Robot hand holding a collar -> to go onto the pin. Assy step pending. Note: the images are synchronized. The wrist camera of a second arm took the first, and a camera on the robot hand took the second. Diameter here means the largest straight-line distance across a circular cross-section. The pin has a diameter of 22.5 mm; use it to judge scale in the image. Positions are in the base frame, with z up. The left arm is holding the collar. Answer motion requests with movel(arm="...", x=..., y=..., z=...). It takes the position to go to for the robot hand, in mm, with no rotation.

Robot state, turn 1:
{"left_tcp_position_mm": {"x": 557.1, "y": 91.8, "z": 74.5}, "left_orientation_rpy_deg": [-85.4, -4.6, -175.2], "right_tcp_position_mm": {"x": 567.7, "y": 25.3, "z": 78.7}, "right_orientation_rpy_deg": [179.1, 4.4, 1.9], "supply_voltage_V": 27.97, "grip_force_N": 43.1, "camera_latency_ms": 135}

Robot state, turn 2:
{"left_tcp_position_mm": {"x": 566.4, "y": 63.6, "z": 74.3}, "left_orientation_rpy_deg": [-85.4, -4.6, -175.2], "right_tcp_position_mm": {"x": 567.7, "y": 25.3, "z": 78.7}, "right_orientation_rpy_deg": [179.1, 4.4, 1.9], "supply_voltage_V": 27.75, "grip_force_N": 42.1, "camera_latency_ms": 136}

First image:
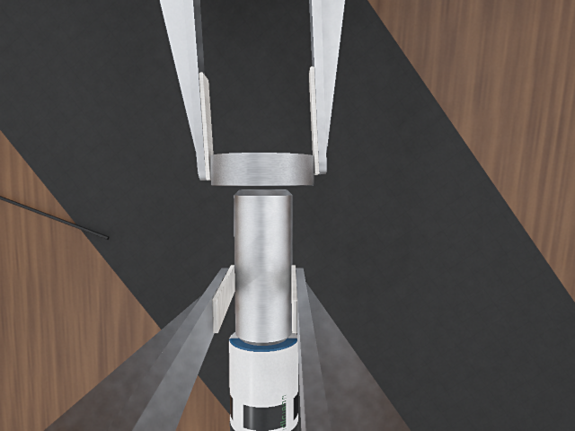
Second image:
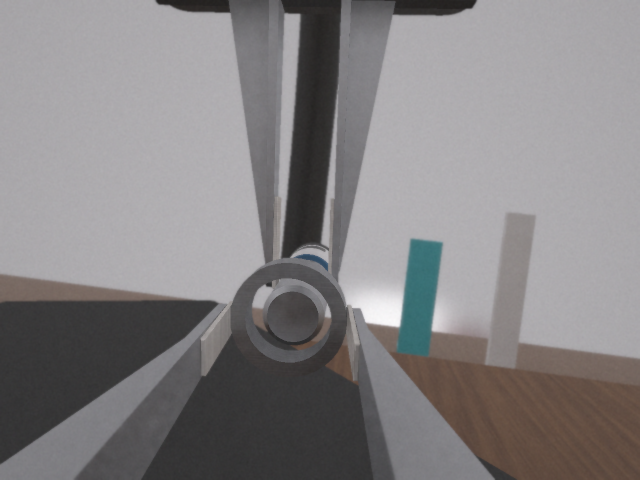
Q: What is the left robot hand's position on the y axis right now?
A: 63.6
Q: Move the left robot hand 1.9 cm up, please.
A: movel(arm="left", x=566.4, y=63.6, z=93.3)
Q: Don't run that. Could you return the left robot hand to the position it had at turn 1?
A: movel(arm="left", x=557.1, y=91.8, z=74.5)
